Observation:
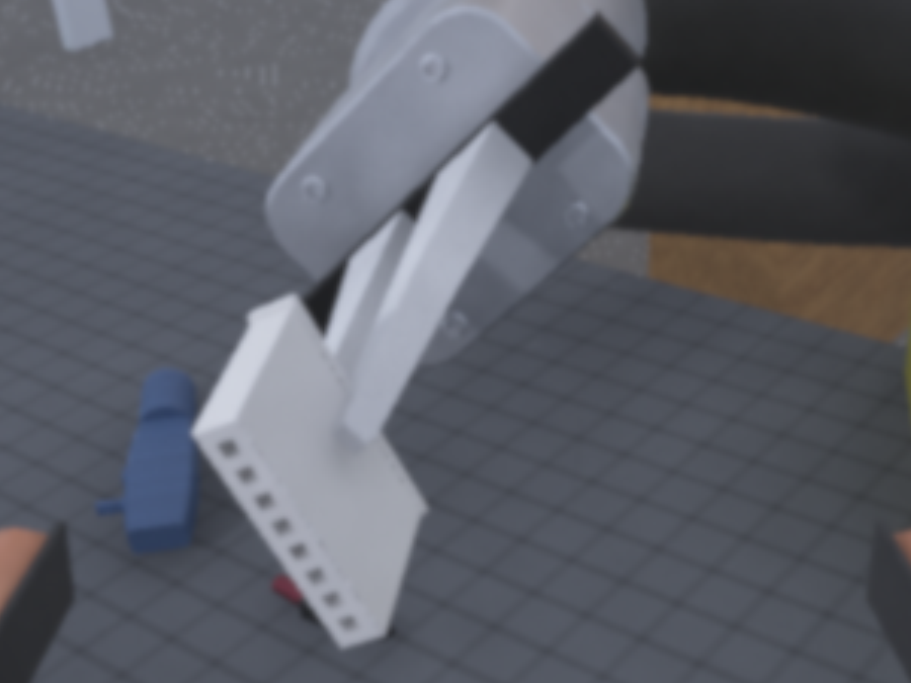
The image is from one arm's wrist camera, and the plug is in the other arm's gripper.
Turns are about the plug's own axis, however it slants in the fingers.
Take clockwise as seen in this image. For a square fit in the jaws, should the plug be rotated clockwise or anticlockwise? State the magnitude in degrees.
18.8° anticlockwise
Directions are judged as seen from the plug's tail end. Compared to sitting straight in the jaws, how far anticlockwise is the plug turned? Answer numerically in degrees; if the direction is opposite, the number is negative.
18.8
